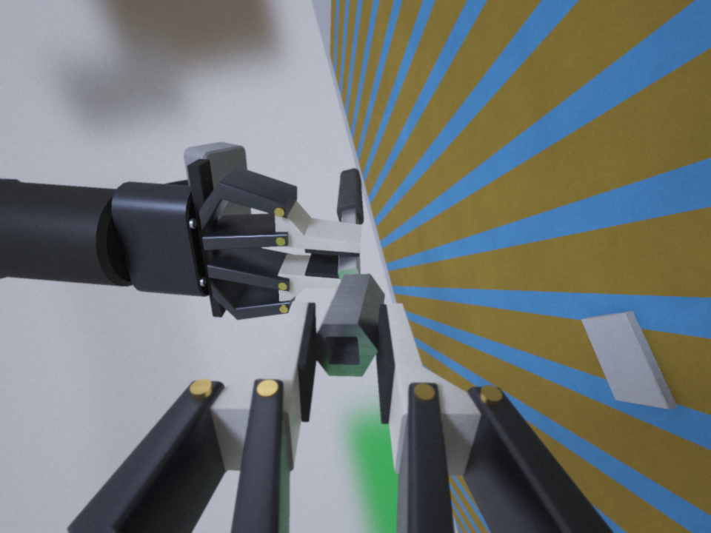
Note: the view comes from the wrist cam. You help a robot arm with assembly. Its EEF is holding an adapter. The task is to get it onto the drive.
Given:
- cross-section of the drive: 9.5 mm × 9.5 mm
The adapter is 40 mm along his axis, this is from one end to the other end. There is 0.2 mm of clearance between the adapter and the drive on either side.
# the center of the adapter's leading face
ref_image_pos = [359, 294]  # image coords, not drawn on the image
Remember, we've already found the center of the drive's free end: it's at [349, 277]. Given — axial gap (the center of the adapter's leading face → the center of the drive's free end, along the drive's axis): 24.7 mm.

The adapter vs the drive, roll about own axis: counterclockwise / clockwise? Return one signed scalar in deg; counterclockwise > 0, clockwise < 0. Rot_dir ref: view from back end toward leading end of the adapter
-7

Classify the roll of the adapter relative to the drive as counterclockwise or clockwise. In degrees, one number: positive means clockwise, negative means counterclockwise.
7

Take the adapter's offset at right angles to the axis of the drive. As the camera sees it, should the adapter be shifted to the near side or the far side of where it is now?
the far side

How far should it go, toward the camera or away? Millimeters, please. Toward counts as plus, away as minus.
-7.1 mm

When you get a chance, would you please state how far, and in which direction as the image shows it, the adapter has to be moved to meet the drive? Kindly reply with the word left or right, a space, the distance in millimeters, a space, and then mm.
left 4.2 mm

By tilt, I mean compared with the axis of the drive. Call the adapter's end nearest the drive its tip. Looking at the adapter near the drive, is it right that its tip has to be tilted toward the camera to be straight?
Yes

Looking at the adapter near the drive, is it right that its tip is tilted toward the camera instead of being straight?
No

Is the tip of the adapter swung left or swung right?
It's swung right.

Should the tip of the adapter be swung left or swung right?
It should be swung left.

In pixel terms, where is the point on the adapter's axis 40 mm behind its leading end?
[342, 350]

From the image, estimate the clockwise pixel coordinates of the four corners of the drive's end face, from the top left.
[337, 271], [357, 267], [361, 284], [342, 287]

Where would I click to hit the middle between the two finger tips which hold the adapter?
[347, 330]

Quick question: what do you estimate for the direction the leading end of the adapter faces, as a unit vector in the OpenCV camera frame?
[0.15, -0.33, 0.93]

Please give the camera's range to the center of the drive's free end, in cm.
17.1 cm

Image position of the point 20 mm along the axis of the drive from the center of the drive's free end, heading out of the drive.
[349, 302]

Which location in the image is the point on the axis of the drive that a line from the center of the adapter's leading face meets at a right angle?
[349, 309]

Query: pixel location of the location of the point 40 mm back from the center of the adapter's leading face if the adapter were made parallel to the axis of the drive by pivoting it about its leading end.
[361, 368]

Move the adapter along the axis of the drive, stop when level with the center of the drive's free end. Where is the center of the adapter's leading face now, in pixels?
[358, 264]

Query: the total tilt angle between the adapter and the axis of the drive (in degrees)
12°
